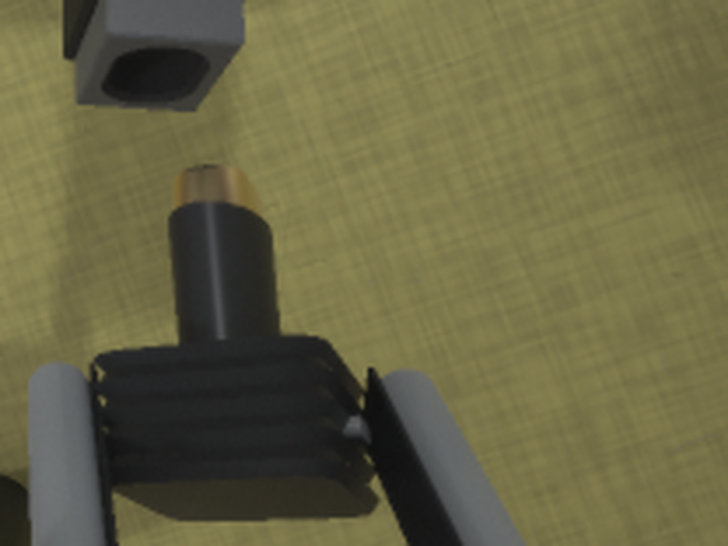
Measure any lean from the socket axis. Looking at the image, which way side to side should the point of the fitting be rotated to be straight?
Right

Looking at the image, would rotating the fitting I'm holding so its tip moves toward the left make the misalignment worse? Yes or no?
Yes

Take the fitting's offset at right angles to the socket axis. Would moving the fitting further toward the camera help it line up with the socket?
Yes

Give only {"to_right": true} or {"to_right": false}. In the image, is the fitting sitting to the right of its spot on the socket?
{"to_right": true}

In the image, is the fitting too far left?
No

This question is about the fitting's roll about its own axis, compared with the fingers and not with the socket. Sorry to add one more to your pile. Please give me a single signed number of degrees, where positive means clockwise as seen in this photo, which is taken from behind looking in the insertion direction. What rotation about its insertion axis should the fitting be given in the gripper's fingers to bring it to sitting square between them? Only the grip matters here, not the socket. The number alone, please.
24

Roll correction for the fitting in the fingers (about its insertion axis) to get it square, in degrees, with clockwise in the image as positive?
24°

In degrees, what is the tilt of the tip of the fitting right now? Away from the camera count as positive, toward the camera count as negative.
+5°

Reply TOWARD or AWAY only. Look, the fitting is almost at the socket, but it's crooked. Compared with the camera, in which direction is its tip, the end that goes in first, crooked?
AWAY

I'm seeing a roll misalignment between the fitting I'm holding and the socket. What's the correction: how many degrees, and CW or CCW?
30° CW
